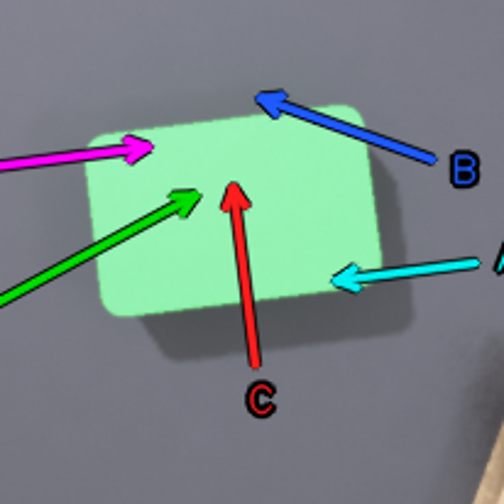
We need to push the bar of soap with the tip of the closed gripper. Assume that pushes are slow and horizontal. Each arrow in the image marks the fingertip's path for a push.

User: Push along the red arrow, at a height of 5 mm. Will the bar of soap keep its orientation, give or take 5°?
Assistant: Yes.
